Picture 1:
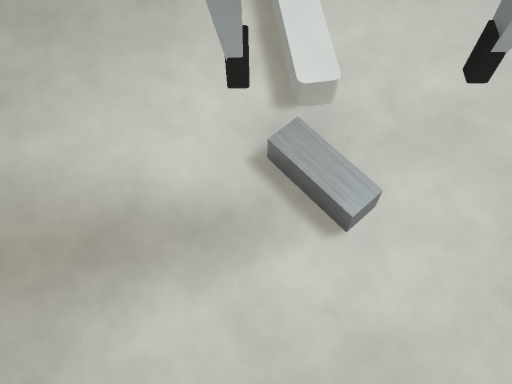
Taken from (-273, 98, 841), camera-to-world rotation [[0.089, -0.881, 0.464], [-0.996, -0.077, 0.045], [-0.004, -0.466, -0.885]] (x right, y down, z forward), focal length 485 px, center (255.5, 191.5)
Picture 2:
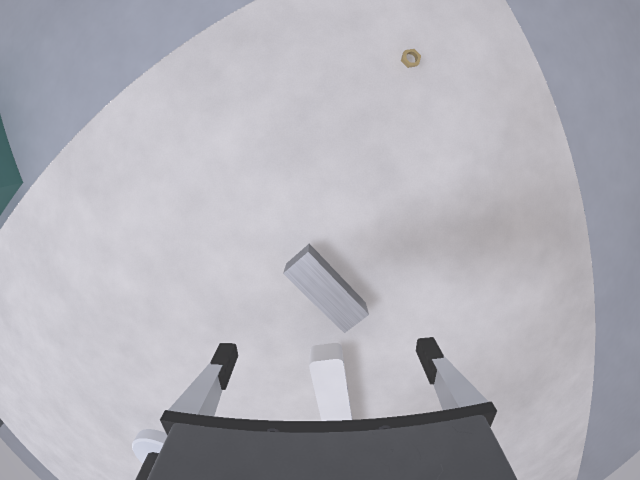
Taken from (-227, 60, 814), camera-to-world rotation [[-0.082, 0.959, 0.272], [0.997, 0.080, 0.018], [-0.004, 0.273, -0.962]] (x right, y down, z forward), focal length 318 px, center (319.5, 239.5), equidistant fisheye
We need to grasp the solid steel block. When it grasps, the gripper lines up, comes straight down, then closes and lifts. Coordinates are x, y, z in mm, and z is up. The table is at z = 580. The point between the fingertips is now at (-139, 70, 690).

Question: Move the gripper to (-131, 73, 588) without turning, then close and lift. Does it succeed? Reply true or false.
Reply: true
